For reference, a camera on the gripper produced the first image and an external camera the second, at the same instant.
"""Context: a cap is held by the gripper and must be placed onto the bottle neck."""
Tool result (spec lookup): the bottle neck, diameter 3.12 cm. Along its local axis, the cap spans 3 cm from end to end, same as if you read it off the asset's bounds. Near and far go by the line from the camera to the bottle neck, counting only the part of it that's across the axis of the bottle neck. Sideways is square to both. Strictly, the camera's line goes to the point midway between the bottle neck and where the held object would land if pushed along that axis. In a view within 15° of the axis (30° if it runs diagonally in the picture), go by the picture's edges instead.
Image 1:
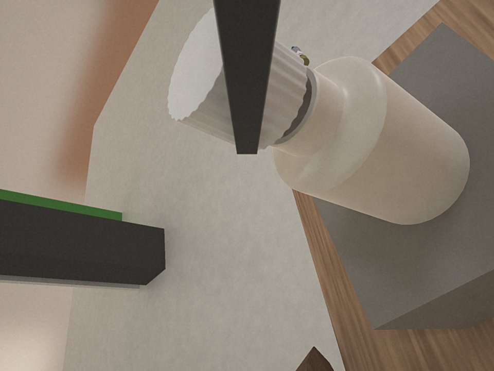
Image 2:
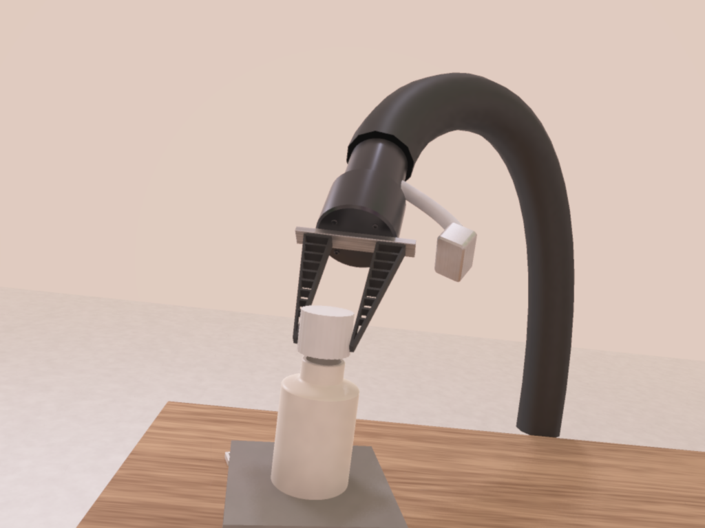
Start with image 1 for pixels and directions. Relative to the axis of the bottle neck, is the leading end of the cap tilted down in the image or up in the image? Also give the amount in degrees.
Down, 1 deg

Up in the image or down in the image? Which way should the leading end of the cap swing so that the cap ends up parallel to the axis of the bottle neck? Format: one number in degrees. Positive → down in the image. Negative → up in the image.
-1

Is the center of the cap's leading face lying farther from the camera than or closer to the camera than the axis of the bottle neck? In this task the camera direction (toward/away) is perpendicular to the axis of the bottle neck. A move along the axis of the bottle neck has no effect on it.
Farther

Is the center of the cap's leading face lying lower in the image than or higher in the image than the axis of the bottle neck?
Lower

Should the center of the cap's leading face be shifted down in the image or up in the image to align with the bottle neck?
Up

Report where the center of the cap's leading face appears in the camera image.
(267, 101)

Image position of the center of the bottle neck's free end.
(285, 105)

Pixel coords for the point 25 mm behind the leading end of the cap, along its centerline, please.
(209, 69)

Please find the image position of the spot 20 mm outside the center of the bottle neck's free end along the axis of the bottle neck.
(241, 82)

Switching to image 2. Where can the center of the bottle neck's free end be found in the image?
(323, 359)

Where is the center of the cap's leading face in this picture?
(323, 351)

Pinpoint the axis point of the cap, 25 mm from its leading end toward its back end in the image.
(327, 317)

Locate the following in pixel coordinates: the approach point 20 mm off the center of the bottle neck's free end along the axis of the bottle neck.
(326, 332)

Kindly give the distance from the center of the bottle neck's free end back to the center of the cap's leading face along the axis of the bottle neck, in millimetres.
6 mm

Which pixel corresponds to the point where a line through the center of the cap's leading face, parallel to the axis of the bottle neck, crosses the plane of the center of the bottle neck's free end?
(322, 360)

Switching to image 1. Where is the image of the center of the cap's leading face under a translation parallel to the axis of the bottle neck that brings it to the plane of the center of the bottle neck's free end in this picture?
(280, 108)

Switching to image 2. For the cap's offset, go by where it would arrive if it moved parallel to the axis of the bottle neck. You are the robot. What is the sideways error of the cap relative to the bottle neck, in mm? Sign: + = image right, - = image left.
-1 mm
